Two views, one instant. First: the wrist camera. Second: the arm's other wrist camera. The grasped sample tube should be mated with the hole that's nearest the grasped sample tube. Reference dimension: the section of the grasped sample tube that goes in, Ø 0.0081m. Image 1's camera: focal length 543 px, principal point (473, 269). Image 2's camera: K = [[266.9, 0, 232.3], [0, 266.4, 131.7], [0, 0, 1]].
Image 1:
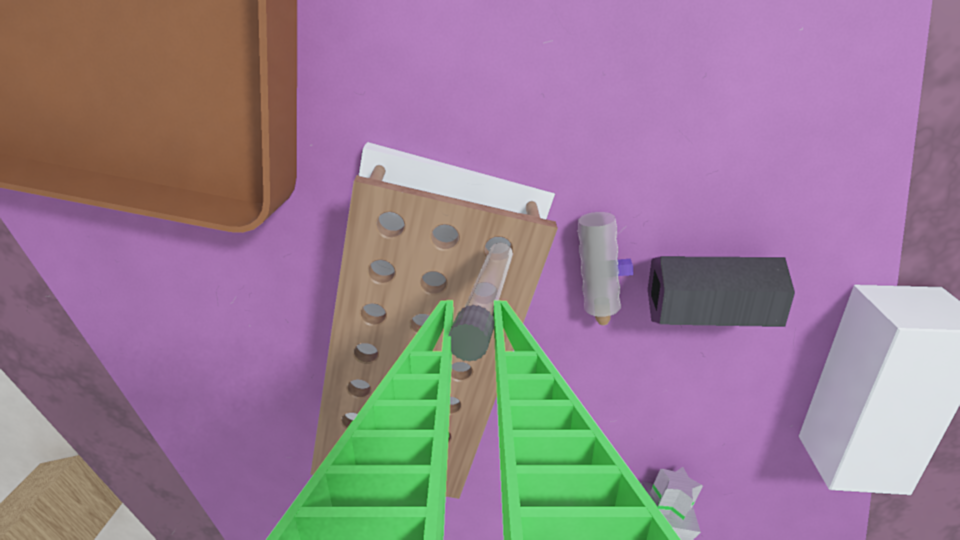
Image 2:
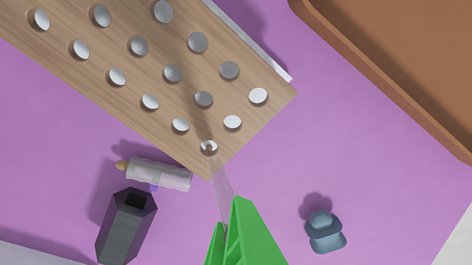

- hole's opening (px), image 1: (498, 249)
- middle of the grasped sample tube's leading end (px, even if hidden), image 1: (501, 252)
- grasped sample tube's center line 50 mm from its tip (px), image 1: (477, 315)
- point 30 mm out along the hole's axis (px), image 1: (501, 293)
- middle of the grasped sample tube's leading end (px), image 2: (214, 162)
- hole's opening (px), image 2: (208, 148)
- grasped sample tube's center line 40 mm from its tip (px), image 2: (229, 208)
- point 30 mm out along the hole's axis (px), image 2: (203, 180)
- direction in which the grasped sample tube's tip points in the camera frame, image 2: [-0.21, -0.35, 0.91]
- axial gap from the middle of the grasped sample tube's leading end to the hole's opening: 10.7 mm
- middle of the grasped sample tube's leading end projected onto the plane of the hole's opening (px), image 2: (215, 152)
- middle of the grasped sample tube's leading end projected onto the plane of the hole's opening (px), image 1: (499, 238)
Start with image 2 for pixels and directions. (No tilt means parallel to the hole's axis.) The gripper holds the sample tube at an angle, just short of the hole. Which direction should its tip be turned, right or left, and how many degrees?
Right, 11 degrees
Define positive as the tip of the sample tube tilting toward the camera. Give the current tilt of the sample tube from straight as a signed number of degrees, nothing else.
-7
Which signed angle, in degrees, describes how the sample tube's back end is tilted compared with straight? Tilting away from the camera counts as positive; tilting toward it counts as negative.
-7°
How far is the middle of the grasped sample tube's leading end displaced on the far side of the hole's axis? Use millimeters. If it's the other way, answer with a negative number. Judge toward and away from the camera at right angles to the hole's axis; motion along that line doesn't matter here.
1.8
